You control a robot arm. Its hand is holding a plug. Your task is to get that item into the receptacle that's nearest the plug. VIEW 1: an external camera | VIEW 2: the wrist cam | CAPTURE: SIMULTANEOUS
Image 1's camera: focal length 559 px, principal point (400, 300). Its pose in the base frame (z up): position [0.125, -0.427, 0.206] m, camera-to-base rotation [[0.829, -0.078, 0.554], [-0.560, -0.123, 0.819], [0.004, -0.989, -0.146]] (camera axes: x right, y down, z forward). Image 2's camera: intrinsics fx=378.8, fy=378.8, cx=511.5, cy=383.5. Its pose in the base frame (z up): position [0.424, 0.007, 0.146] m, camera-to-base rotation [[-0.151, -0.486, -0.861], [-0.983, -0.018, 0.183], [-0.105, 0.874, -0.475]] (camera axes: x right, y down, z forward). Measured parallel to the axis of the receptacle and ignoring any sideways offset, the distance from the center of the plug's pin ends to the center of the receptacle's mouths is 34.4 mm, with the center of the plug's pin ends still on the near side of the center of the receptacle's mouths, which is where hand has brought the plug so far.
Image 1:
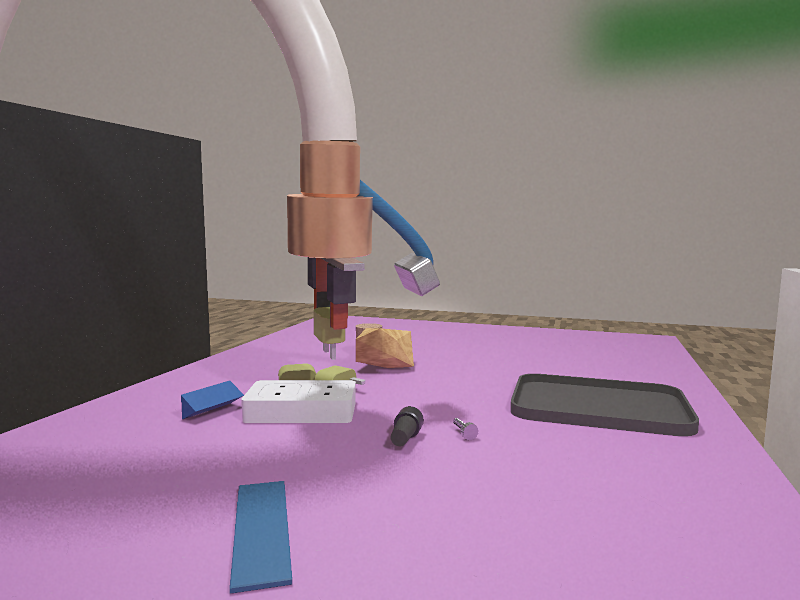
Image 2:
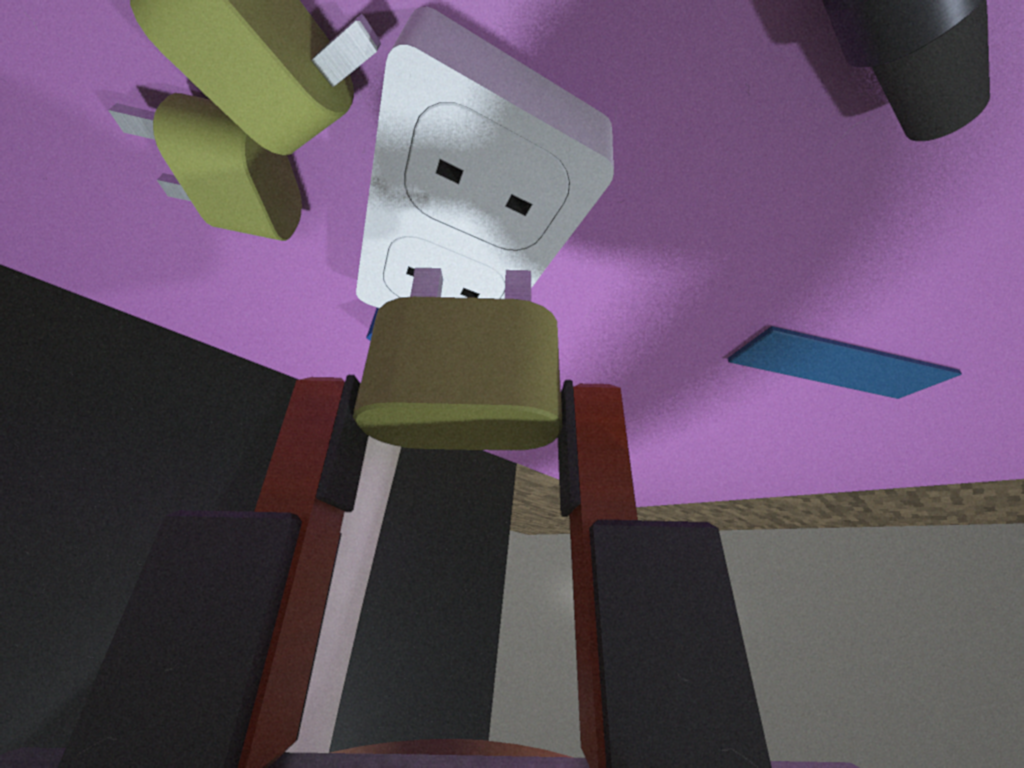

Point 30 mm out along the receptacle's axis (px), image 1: (327, 359)
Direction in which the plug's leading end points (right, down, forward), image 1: [-0.03, 0.97, 0.23]
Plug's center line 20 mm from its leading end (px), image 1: (329, 334)
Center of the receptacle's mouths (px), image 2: (485, 189)
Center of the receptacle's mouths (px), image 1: (328, 390)
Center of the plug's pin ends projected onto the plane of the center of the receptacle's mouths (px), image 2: (491, 186)
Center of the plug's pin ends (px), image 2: (474, 273)
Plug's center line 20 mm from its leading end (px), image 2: (468, 339)
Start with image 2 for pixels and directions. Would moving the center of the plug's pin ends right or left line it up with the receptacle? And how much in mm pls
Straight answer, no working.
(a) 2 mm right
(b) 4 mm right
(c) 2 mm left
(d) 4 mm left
c
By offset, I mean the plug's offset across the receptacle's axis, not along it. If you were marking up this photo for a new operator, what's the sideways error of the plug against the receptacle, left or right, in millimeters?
Right, 2 mm
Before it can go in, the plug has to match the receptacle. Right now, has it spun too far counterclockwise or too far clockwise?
counterclockwise
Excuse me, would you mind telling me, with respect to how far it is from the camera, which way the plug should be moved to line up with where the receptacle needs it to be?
Farther from the camera
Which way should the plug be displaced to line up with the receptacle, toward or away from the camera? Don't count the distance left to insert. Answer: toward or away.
away
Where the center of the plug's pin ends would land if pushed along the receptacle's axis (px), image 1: (329, 390)
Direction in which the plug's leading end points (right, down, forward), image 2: [0.02, -0.88, 0.47]
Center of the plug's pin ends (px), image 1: (329, 355)
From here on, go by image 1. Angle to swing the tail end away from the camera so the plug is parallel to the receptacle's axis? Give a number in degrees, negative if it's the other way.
5
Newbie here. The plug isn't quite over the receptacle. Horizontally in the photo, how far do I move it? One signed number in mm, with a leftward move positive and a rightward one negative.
+1 mm
